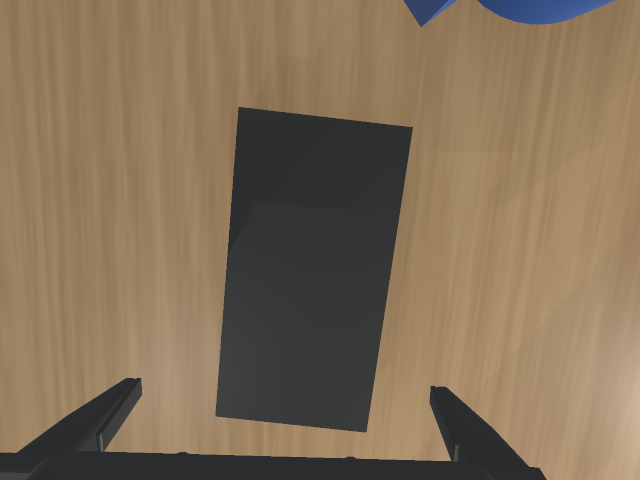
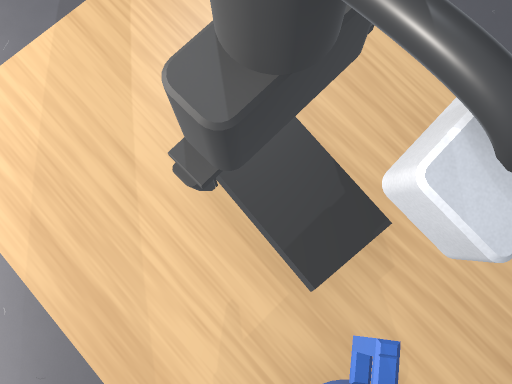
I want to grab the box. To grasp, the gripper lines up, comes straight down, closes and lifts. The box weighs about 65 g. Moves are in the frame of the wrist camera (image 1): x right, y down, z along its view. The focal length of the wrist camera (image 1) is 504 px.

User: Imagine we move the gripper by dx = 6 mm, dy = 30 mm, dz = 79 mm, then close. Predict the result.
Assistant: A finger catches its edge, and pushes it aside.

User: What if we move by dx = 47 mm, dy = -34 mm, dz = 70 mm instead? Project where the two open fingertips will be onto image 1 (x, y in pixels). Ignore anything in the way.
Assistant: (301, 266) and (500, 271)

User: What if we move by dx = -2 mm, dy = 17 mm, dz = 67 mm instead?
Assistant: (191, 380) and (393, 386)

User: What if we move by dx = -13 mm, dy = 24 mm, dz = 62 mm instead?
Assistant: (163, 400) and (369, 405)
